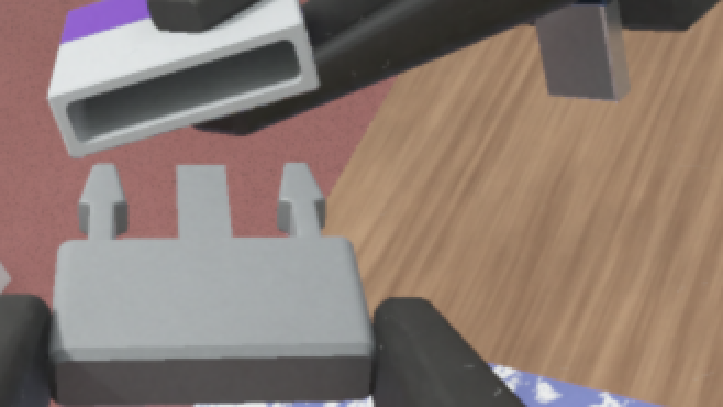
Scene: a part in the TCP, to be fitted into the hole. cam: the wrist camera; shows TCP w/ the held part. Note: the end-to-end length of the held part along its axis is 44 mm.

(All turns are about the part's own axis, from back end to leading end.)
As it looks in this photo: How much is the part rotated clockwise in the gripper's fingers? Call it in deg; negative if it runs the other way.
0

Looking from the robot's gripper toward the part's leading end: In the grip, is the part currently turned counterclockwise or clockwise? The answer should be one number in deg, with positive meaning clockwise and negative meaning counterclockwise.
0

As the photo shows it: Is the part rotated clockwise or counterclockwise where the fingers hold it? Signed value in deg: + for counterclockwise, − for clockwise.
0

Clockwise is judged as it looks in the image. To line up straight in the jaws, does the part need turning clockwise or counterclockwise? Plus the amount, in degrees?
0°
